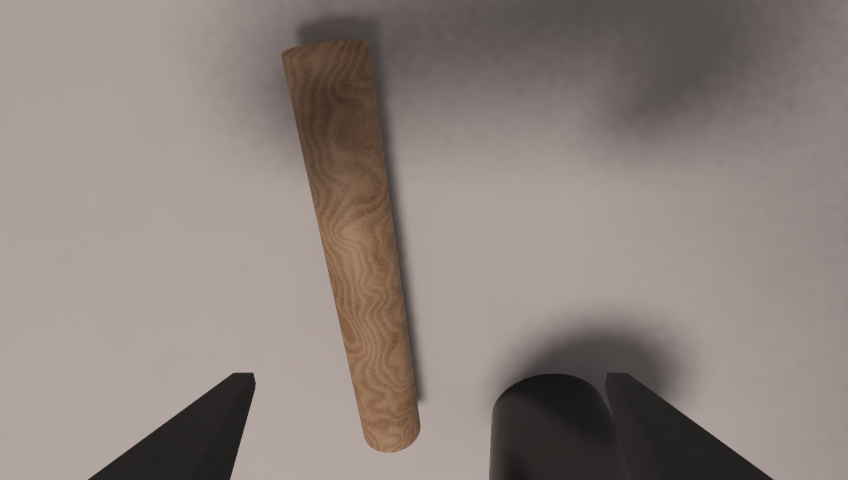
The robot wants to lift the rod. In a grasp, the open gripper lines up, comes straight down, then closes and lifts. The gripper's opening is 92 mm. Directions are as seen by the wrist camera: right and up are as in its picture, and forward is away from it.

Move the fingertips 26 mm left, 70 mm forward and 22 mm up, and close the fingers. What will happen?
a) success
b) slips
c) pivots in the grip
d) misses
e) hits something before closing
a
